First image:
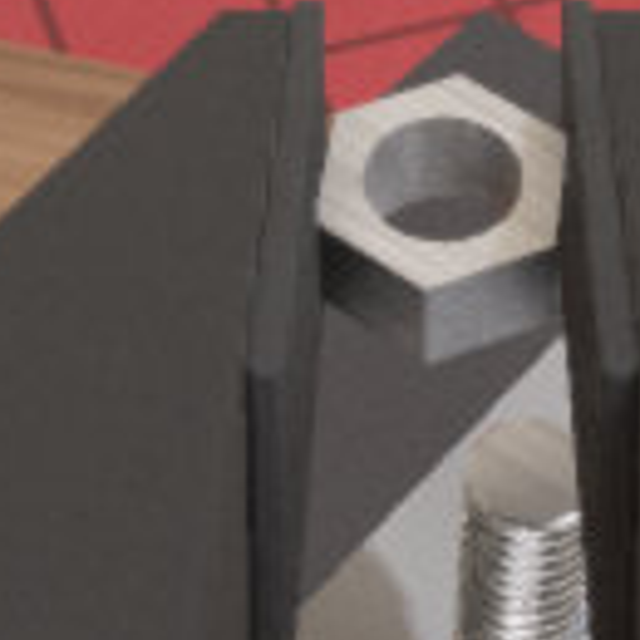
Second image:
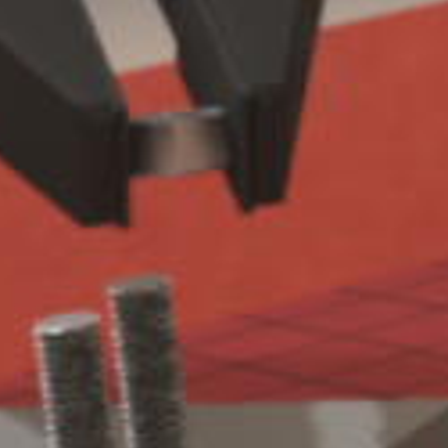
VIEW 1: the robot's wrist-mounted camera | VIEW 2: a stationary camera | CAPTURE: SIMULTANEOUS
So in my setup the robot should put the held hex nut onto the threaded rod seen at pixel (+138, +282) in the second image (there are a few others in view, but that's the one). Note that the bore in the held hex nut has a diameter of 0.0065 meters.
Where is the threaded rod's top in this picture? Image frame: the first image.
(533, 470)
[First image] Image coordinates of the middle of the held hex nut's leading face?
(442, 258)
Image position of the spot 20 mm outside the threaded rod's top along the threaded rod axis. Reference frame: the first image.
(565, 130)
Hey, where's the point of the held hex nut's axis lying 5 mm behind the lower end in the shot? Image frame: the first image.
(442, 179)
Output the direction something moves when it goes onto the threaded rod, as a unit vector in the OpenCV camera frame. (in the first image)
[-0.04, 0.83, 0.55]
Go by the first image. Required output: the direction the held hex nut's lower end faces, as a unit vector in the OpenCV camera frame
[0.00, 0.79, 0.62]
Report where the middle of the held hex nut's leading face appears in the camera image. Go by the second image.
(175, 171)
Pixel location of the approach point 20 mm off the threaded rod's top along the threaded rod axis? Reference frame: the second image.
(110, 69)
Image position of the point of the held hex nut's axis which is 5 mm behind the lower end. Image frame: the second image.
(170, 117)
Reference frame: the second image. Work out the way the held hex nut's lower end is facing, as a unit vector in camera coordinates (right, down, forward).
[0.08, 0.99, 0.06]
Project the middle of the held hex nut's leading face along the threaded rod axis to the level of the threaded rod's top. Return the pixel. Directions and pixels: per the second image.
(189, 278)
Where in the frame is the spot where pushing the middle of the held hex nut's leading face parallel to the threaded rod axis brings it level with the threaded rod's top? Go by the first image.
(432, 422)
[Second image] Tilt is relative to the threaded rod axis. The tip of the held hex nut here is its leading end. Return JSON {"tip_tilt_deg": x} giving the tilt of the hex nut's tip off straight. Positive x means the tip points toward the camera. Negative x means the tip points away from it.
{"tip_tilt_deg": 5}
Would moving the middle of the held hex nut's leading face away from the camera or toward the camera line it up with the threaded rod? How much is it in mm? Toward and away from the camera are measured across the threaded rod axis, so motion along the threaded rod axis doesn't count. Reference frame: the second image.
2 mm away
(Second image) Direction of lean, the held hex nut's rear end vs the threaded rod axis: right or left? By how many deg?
2° right
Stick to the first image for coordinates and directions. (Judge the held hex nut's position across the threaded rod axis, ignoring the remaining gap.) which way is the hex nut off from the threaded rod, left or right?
left
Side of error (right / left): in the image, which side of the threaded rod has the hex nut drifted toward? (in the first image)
Left
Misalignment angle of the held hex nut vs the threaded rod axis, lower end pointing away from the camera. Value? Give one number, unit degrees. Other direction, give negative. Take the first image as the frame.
+5
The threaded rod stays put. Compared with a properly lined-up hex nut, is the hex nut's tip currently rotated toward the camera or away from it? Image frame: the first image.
The tip is rotated 5° away from the camera.
